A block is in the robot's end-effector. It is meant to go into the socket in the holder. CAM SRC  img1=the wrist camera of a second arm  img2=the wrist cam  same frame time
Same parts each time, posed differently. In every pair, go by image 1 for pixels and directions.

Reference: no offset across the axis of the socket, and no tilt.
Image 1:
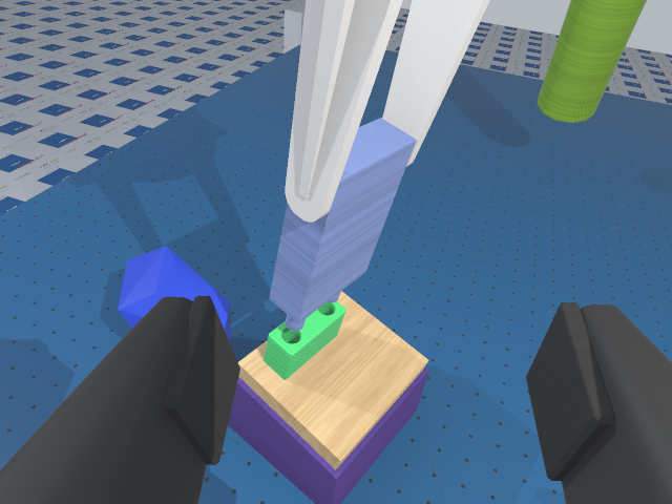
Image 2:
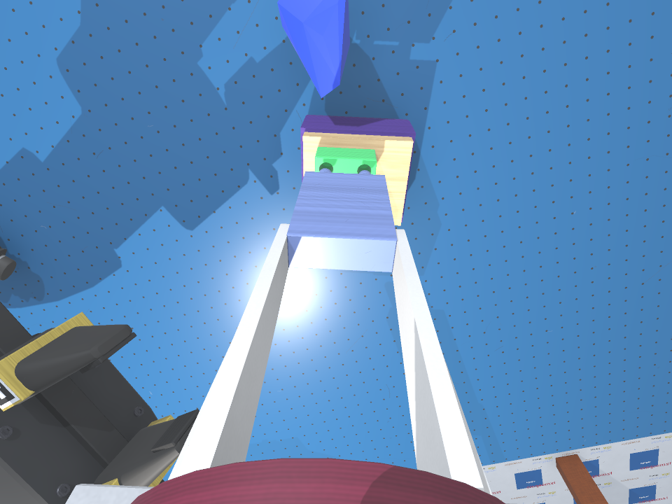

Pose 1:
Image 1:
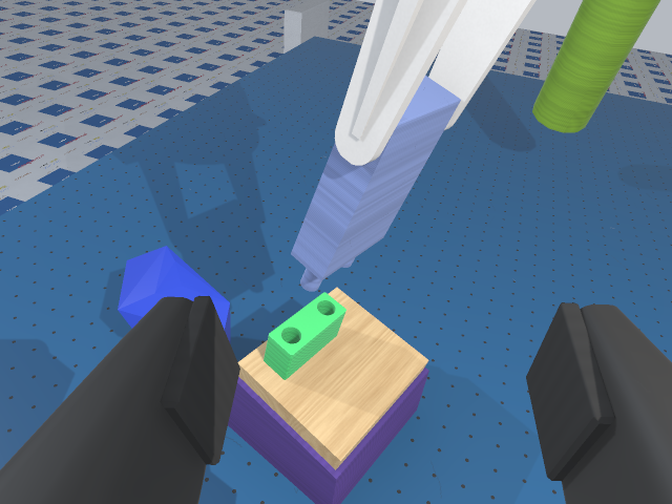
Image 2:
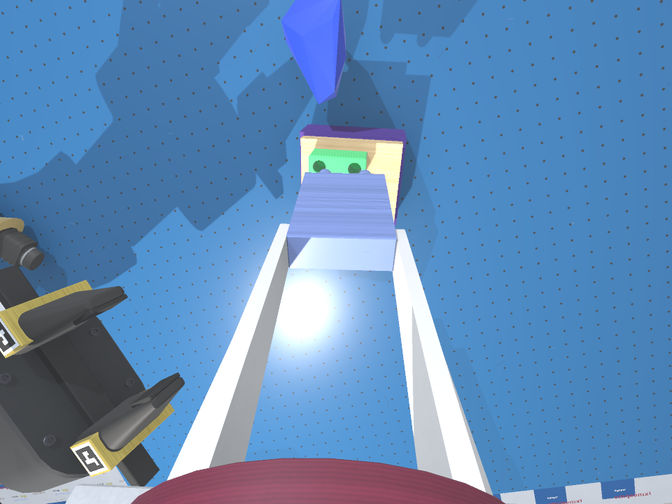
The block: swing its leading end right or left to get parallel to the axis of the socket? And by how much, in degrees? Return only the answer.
right, 7°
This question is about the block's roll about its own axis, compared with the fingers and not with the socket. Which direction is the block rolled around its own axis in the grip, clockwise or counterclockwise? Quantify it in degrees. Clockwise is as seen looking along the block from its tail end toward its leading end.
counterclockwise, 2°
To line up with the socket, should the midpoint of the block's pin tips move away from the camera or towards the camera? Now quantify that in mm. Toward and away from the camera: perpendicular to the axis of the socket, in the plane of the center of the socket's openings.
towards, 7.7 mm
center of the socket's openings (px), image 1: (309, 321)

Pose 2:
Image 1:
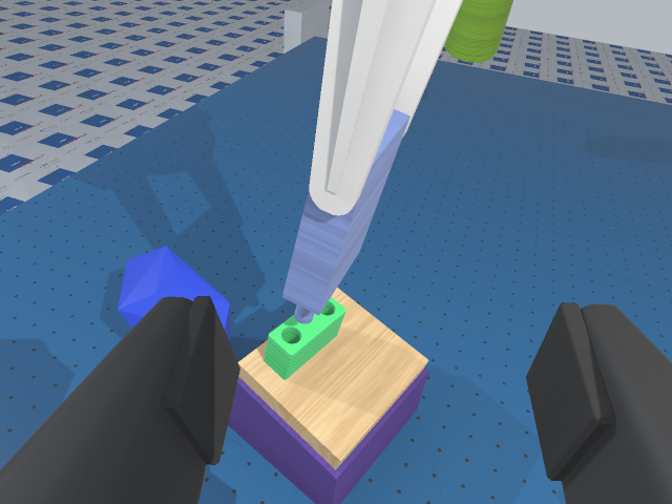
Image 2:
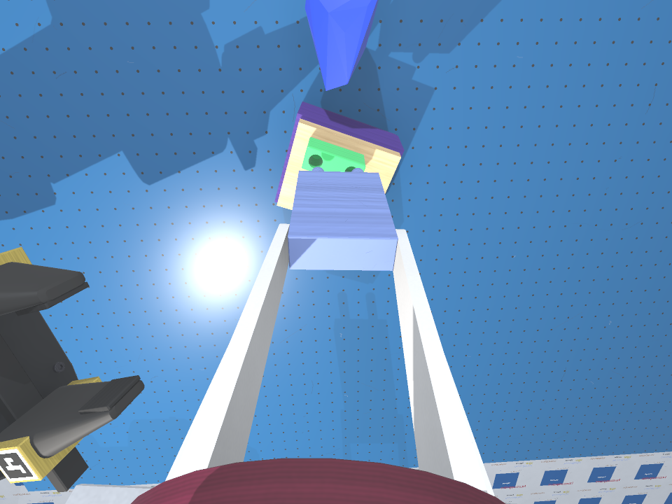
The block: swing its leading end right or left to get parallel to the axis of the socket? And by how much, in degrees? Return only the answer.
right, 1°
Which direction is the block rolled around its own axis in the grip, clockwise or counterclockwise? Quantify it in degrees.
0°
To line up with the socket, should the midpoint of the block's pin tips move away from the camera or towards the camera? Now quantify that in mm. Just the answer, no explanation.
towards, 2.6 mm
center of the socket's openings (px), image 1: (309, 321)

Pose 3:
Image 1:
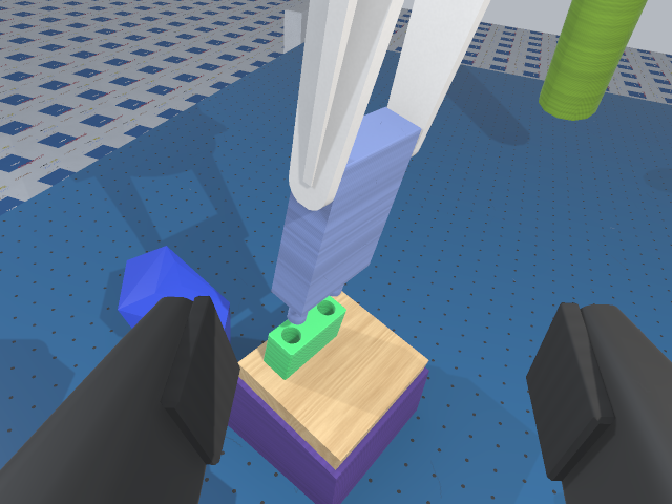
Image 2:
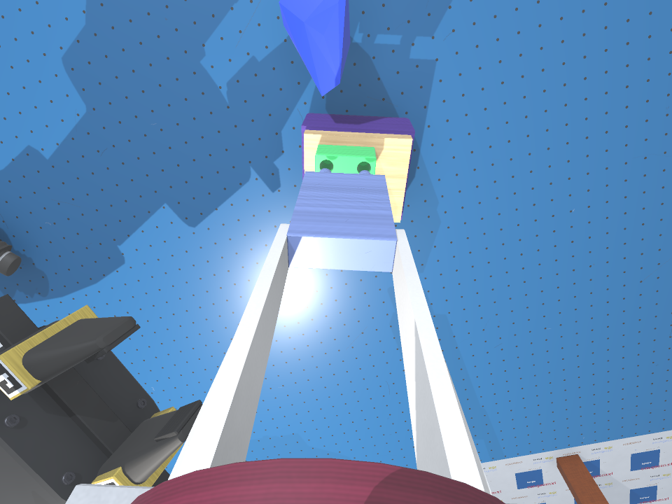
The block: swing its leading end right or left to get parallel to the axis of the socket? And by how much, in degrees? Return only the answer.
0°
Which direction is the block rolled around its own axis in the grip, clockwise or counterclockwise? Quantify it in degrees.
0°
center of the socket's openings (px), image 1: (309, 321)

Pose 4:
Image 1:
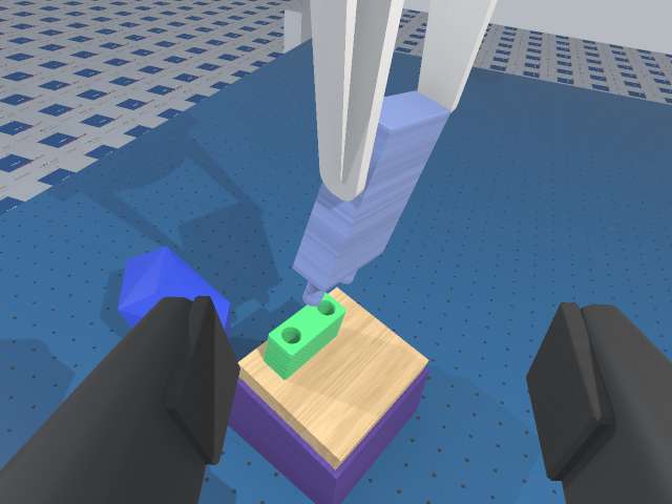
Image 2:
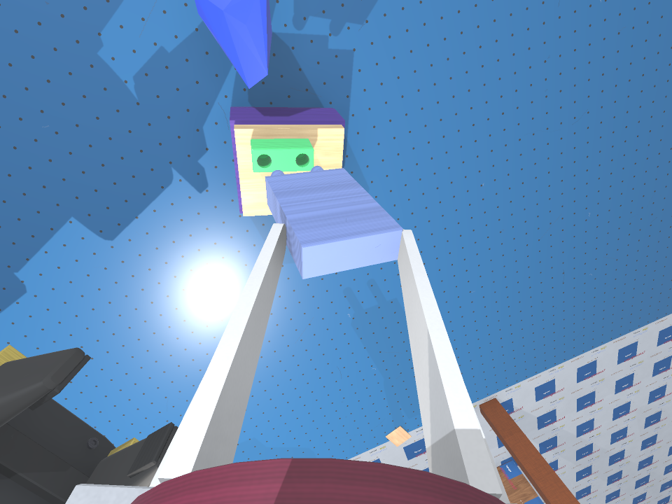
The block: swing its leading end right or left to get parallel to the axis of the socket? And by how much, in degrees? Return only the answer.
right, 4°
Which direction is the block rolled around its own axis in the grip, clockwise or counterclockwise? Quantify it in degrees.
0°
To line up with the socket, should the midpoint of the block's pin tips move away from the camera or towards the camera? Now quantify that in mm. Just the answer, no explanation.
towards, 4.4 mm
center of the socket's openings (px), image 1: (309, 321)
